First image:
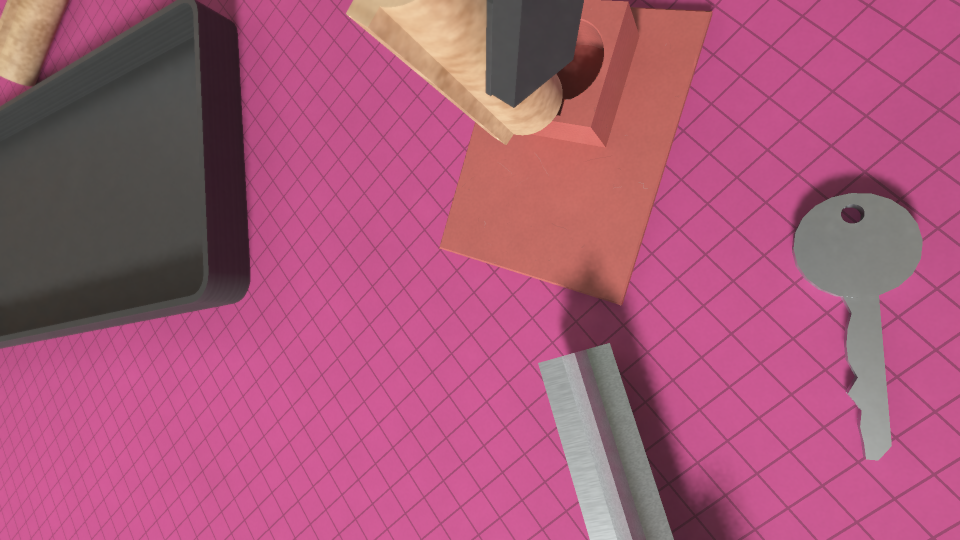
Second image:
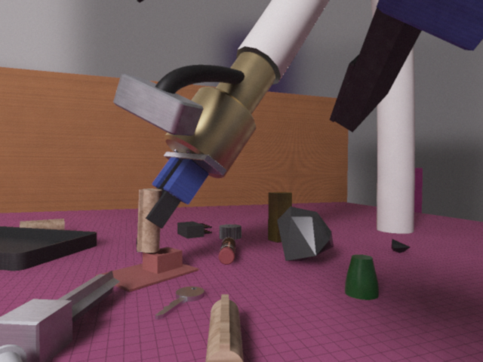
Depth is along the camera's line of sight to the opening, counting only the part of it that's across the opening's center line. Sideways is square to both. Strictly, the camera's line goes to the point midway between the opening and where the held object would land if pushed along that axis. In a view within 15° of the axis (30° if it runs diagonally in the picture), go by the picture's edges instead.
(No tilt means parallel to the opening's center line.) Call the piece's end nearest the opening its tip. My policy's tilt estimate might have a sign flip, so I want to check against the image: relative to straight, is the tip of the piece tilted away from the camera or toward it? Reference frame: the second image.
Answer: The tip is tilted away from the camera.
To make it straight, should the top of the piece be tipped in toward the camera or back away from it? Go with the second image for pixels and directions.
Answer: It should be tipped 3 degrees back away from the camera.
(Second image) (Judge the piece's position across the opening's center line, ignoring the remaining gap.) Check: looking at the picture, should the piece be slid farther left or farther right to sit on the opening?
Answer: Farther right
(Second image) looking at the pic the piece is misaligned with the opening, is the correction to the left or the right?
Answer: to the right
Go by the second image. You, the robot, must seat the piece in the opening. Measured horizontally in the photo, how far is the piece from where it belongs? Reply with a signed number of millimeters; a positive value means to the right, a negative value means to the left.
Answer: -11.6 mm
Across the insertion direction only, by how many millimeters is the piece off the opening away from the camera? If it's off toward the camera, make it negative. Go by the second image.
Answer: -2.5 mm
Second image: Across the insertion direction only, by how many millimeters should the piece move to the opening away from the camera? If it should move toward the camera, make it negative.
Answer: +2.5 mm
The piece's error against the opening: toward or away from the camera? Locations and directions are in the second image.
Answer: Toward
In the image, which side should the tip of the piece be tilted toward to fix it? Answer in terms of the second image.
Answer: Right
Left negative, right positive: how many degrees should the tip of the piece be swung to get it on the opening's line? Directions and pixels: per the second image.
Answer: 2°
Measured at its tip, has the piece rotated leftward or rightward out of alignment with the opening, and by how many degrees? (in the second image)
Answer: Leftward, 2°
